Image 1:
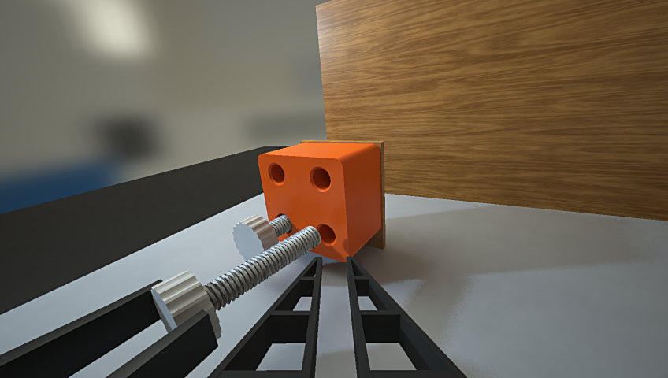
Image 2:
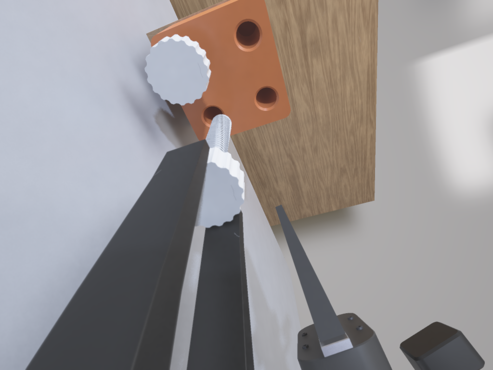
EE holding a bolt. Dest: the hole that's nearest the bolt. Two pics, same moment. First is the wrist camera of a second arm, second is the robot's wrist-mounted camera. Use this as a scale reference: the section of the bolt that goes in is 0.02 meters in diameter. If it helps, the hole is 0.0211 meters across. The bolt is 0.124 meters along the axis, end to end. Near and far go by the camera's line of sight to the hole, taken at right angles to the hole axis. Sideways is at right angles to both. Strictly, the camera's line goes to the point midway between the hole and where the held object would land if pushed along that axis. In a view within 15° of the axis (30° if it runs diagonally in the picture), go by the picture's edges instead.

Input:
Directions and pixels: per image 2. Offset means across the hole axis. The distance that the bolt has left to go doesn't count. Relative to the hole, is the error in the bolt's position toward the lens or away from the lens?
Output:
Toward the lens
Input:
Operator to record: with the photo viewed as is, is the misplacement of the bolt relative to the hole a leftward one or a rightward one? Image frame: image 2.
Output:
Rightward
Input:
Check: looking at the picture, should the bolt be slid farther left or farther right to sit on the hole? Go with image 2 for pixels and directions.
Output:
Farther left
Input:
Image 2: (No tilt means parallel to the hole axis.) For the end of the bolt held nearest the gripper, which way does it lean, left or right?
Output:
left
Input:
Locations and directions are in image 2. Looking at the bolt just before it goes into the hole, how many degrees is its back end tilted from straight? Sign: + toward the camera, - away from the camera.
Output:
+4°
